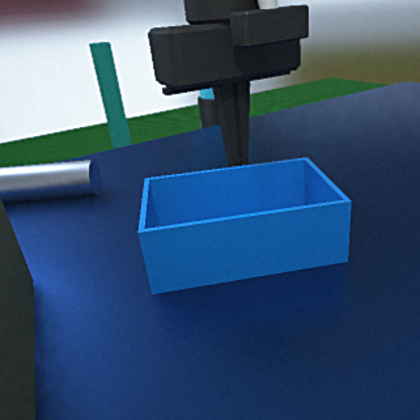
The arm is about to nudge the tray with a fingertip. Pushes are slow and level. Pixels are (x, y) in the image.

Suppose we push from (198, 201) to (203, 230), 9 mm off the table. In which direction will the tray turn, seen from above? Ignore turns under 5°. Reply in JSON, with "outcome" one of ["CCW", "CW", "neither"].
{"outcome": "CCW"}

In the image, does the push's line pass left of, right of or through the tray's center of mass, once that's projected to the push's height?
Left of it

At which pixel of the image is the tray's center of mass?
(240, 224)
